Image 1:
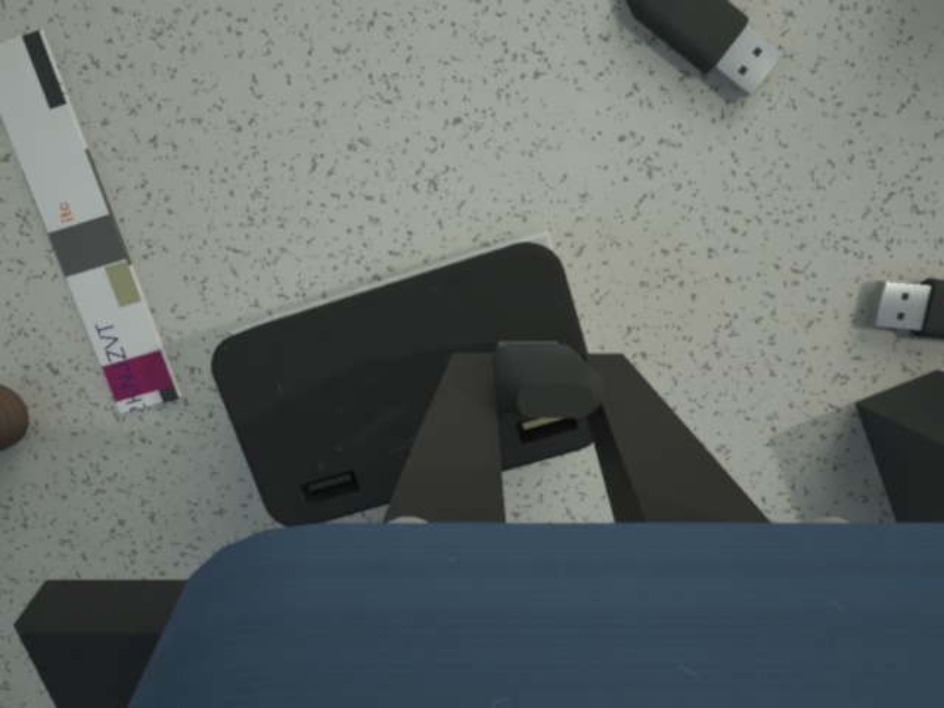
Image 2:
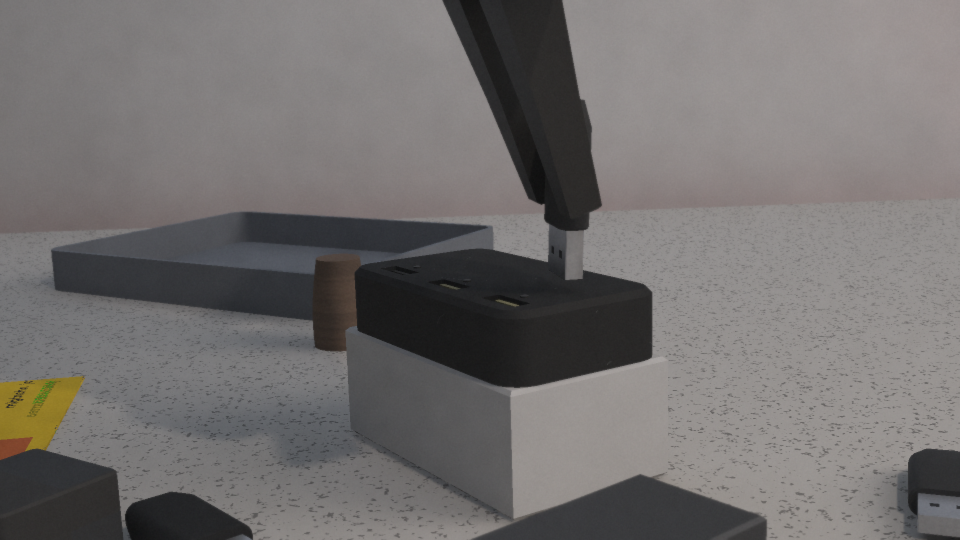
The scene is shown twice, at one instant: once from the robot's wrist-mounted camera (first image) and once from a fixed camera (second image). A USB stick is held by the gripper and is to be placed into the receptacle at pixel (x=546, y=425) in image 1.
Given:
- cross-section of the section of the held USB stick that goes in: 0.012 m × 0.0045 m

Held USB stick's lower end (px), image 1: (527, 352)
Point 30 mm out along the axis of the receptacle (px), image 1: (561, 479)
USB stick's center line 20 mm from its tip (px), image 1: (538, 371)
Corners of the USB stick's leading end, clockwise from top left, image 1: (497, 341), (557, 341), (556, 363), (497, 363)
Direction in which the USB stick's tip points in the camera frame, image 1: [0.00, -0.17, 0.99]
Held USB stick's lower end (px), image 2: (564, 274)
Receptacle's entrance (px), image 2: (505, 300)
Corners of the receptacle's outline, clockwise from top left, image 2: (480, 297), (499, 294), (530, 303), (512, 306)
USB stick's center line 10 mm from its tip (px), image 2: (565, 233)
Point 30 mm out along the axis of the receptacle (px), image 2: (502, 170)
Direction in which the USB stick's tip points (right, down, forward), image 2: [-0.01, 0.98, 0.22]
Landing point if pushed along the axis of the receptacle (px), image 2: (565, 290)
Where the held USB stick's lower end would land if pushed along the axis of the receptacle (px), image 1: (526, 349)

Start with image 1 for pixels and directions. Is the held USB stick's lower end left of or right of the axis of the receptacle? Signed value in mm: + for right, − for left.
-5

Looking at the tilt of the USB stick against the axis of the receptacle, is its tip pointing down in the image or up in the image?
Down

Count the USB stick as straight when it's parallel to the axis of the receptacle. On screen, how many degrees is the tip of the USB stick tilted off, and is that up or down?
1.5°, down

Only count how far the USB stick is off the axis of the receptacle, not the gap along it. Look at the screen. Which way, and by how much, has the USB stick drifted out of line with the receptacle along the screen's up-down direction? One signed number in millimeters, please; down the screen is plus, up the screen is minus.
-16 mm

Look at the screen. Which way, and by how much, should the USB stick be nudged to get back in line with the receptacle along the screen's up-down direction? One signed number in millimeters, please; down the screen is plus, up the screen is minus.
+16 mm

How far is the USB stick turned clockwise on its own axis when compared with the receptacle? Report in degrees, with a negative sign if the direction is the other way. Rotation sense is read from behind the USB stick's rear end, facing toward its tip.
+17.5

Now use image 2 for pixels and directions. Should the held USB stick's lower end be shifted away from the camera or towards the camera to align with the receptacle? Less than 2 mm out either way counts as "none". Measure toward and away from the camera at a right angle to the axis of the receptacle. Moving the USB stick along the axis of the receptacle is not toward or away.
Towards

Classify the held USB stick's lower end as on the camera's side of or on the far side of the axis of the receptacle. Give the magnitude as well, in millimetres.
10 mm to the far side
